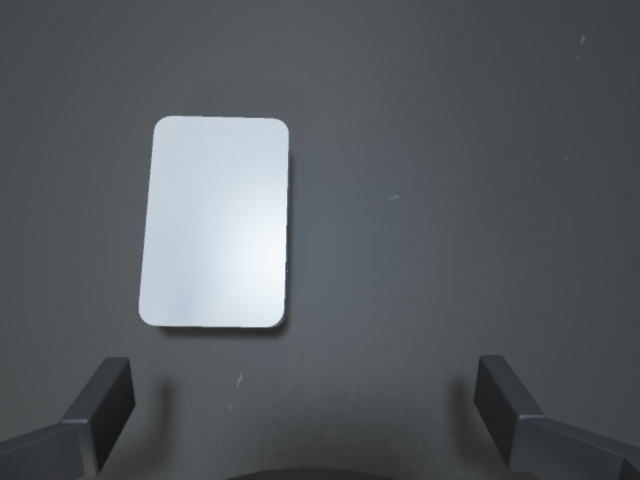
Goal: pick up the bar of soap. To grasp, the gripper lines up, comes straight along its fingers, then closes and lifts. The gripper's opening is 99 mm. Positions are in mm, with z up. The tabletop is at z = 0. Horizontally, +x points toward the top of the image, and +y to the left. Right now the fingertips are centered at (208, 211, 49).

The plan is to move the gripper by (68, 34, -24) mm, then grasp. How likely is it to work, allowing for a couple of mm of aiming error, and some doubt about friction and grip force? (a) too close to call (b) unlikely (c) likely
a
